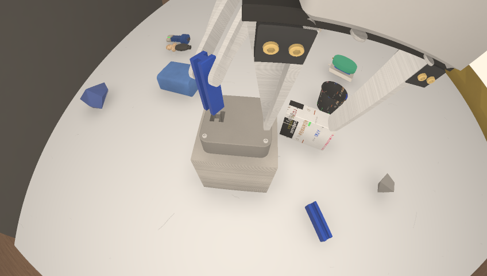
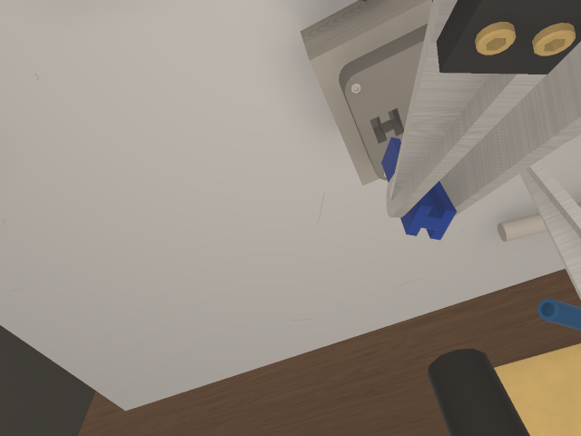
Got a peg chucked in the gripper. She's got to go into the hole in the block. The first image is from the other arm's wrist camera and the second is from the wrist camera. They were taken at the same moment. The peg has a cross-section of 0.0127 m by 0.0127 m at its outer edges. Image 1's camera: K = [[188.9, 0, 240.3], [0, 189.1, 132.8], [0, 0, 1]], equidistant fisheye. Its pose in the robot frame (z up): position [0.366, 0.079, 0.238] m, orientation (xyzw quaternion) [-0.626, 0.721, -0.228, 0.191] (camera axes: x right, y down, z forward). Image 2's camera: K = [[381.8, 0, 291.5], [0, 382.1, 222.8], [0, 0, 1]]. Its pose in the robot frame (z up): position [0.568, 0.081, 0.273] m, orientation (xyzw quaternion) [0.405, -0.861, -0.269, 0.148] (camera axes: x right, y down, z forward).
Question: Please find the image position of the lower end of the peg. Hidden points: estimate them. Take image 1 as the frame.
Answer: (214, 108)
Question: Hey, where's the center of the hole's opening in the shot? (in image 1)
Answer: (217, 116)
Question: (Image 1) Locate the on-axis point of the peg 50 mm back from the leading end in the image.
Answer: (202, 59)
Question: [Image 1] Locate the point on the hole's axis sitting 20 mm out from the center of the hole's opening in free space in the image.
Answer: (215, 101)
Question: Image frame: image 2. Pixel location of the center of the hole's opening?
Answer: (387, 126)
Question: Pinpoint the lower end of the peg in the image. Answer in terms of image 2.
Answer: (399, 152)
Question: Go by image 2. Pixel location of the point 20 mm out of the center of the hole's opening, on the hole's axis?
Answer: (398, 144)
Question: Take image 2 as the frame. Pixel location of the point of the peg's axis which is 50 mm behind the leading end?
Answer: (429, 219)
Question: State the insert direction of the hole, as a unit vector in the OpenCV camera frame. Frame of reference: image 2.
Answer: [-0.04, -0.58, 0.81]
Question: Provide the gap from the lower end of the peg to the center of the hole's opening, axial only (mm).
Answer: 16.8 mm
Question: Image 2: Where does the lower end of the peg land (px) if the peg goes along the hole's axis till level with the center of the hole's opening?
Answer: (390, 136)
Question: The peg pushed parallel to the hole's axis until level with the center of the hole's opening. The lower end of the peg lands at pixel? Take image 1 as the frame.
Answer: (215, 120)
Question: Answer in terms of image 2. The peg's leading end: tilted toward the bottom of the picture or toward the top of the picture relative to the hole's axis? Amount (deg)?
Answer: Up, 2 degrees
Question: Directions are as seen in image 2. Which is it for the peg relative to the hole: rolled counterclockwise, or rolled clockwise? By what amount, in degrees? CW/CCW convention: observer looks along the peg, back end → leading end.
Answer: Clockwise, 37 degrees
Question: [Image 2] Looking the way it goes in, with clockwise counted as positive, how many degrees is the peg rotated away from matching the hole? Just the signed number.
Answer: +37
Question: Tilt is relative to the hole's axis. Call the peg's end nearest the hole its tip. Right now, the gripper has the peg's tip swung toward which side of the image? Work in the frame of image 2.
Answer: Right
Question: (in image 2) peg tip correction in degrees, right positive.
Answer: -3
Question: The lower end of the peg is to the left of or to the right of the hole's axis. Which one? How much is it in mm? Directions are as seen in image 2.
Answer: Right, 1.9 mm
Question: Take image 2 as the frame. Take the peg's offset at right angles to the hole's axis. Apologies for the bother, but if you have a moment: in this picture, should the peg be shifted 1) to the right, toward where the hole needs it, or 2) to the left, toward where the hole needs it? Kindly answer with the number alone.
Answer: 2
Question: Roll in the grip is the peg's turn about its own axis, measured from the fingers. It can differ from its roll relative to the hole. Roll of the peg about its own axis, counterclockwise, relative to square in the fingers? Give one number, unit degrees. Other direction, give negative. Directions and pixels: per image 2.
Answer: -10
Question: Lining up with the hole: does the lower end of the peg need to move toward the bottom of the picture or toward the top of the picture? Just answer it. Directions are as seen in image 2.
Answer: Up
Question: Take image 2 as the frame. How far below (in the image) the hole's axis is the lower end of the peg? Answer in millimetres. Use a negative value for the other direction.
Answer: +5.2
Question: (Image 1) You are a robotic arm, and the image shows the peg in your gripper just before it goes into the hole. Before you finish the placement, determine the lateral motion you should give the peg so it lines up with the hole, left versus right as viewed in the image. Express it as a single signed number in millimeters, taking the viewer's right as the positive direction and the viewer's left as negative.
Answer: +2.0 mm
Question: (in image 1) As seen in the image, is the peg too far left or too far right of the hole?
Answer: Too far left
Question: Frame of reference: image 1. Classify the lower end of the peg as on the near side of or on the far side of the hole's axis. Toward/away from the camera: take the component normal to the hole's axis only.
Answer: Near side
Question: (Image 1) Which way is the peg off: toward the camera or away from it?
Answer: Toward the camera, 5.1 mm.
